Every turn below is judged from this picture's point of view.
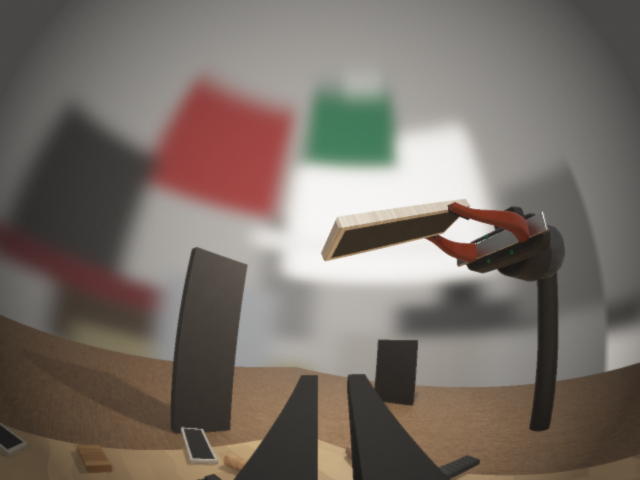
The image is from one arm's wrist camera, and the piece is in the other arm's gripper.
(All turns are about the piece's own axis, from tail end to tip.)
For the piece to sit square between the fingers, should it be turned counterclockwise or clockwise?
Clockwise
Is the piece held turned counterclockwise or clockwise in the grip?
Counterclockwise
